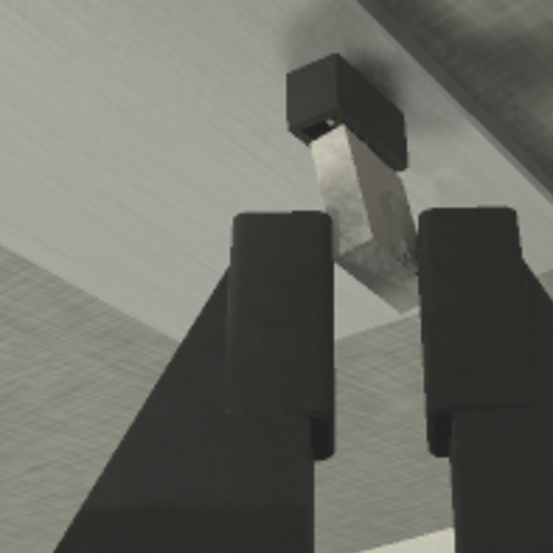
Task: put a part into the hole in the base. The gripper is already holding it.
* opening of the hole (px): (349, 148)
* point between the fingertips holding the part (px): (375, 235)
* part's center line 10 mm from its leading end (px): (374, 228)
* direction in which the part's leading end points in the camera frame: [-0.22, -0.71, 0.67]
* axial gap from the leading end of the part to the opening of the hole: 3.1 mm
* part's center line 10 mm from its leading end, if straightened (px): (361, 236)
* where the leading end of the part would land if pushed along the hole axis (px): (355, 137)
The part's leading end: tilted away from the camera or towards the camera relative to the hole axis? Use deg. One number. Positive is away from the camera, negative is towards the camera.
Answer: 8
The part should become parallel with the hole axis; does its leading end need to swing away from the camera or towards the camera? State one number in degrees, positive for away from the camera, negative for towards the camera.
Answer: -8
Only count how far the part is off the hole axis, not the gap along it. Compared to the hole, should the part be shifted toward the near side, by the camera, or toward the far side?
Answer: Toward the far side, 2.4 mm.
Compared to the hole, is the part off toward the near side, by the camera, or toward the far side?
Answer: Toward the near side, 2.4 mm.
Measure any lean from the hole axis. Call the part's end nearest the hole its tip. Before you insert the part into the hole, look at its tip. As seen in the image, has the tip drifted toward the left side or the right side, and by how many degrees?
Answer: The left side, 8 degrees
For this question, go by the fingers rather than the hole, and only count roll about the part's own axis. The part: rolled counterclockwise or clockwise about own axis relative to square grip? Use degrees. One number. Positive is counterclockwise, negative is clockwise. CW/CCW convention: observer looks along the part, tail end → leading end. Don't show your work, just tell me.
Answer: 31
